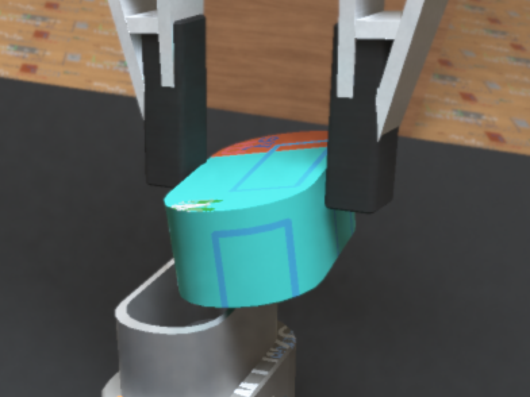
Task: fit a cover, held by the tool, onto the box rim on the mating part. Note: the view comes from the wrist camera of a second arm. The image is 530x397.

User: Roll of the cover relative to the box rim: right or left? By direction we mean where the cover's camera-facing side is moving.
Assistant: right
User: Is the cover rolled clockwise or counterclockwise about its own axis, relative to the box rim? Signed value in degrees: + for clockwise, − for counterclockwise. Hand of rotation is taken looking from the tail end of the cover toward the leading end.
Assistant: -4
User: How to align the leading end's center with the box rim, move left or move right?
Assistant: left
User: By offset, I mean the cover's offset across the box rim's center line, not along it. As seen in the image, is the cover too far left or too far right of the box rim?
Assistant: Too far right
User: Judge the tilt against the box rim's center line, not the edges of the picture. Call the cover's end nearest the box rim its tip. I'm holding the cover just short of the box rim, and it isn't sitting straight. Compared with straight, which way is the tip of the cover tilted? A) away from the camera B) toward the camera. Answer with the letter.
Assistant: B
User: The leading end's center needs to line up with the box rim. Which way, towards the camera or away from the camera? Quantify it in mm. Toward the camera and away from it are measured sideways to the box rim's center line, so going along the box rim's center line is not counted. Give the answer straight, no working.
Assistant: towards, 6.9 mm
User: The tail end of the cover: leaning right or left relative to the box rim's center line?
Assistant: left
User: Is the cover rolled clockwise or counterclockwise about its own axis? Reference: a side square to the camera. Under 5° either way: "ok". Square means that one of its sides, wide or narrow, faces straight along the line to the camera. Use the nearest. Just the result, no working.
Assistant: clockwise
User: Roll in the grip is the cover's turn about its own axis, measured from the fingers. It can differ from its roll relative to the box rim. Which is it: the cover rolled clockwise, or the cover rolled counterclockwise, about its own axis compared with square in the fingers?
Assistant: counterclockwise
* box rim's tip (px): (199, 284)
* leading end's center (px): (269, 258)
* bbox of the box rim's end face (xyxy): [115, 243, 276, 333]
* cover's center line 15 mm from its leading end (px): (261, 187)
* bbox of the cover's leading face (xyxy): [180, 215, 355, 308]
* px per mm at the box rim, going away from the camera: 2.0
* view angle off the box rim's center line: 67°
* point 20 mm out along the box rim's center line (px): (197, 189)
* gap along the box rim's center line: 2.5 mm
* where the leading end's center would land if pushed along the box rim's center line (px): (269, 269)
